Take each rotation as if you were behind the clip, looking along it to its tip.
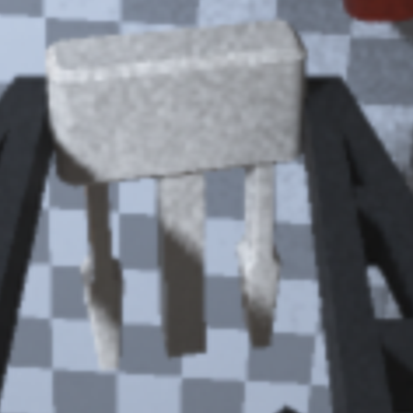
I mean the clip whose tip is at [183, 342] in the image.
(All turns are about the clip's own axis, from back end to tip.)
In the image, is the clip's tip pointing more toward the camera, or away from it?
away

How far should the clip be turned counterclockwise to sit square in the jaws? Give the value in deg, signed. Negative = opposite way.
-11
